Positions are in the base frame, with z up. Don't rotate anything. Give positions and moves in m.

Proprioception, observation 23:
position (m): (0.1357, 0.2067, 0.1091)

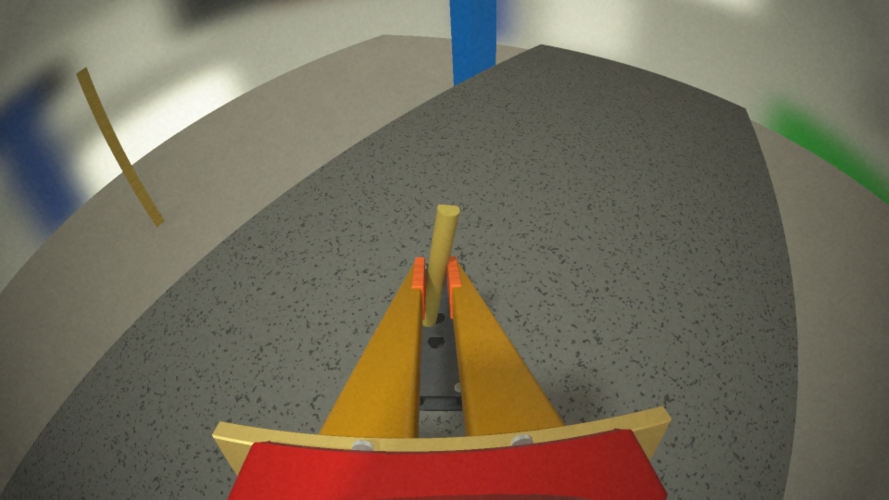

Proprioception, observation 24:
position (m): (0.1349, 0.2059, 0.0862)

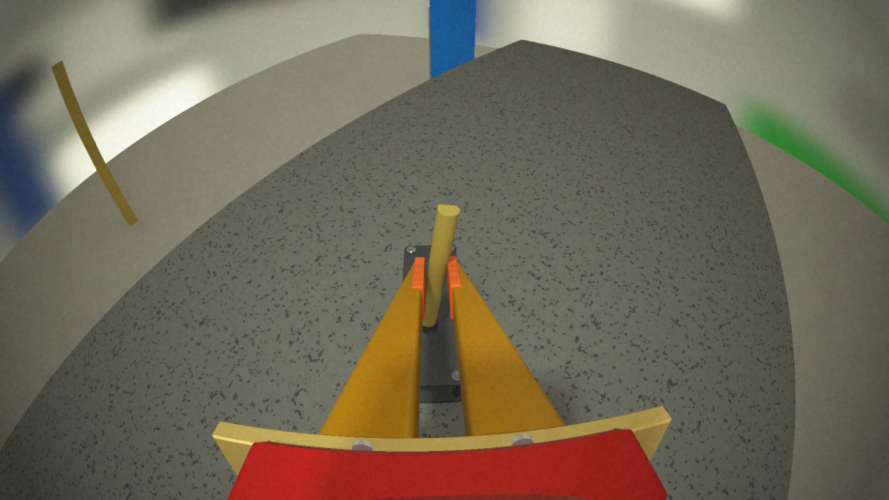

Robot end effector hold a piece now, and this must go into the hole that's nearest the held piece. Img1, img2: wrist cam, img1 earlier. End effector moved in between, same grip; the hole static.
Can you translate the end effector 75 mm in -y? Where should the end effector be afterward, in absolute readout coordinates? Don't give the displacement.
(0.1349, 0.1309, 0.0862)
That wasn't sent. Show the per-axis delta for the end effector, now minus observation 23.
(-0.0008, -0.0008, -0.0229)
